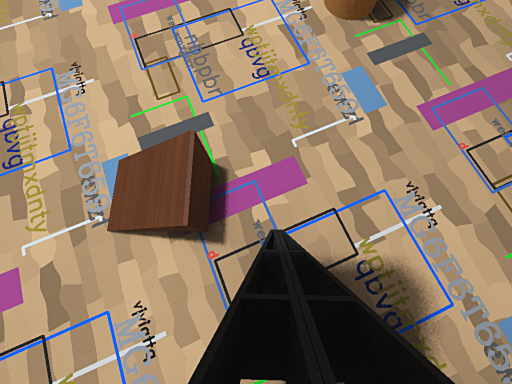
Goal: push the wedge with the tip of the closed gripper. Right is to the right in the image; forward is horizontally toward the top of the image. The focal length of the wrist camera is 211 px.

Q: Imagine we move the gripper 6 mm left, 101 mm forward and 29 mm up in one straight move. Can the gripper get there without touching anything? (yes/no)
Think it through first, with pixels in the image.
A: Path of the gripper's tip: (276, 241) to (265, 31)
Height above the table: 13 mm to 43 mm
Nothing is in the way.
Answer: yes
